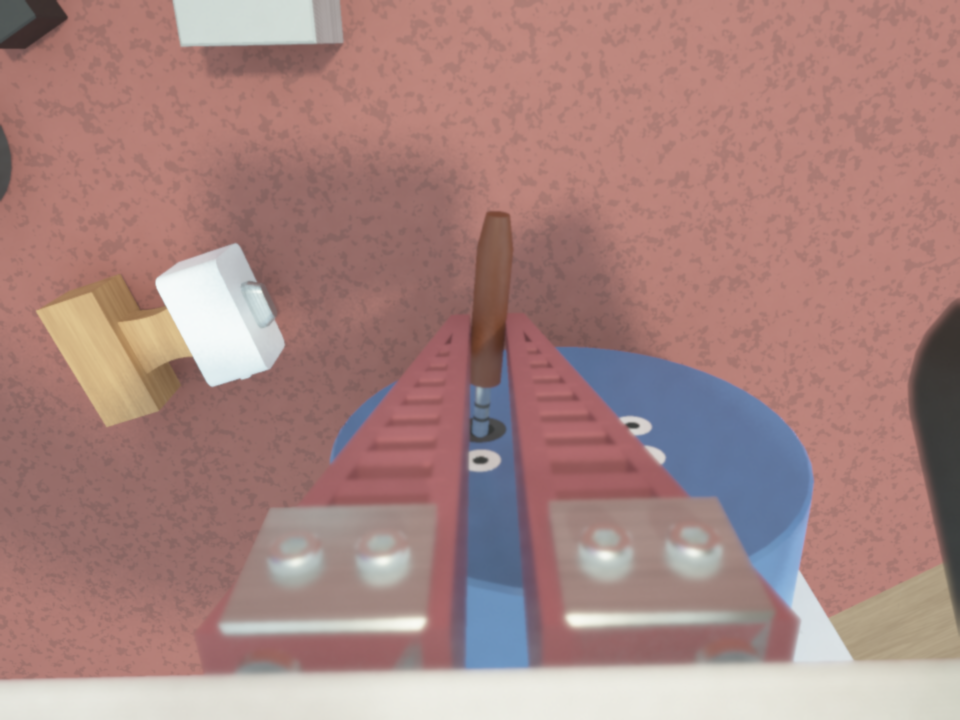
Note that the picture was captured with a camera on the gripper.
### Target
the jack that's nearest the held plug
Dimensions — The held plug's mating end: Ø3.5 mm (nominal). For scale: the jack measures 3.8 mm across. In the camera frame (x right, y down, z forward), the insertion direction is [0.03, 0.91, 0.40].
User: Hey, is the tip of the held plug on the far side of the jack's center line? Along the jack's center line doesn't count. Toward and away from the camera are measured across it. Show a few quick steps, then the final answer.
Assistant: Tip at (479, 434), jack at (480, 460)
Gap along the axis ≈ 5.8 mm
Pushed straight in, it lands at (480, 455)
Its miss has a component of 4.6 px to the far side
Scale that way ≈ 2.3 px/mm
Offset = 4.6 / 2.3 = 2.0 mm
=> yes
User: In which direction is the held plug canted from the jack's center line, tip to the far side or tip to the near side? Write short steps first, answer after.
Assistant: Tip at (479, 434)
50 mm back along its center line: (497, 219)
If it were straight, that would be at (472, 215)
The difference has a component of 2.9 px to the near side
At about 1.12 px/mm, that's 2.9 / 1.12 = 2.6 mm
Its tail end leans asin(2.6 / 50) = 3° that way, so its tip points to the far side
=> far side
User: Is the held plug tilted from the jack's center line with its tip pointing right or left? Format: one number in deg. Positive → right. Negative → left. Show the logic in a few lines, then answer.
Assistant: Tip at (479, 434)
50 mm back along its center line: (497, 219)
If it were straight, that would be at (472, 215)
The difference has a component of 25.1 px right
At about 5.05 px/mm, that's 25.1 / 5.05 = 5.0 mm
Its tail end leans asin(5.0 / 50) = 6° that way, so its tip points left
=> -6
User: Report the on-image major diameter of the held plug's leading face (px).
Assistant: 11
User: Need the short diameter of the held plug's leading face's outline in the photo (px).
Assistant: 6
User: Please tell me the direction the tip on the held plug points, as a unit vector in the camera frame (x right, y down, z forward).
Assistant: [-0.07, 0.89, 0.45]
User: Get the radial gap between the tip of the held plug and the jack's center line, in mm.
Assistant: 2.0
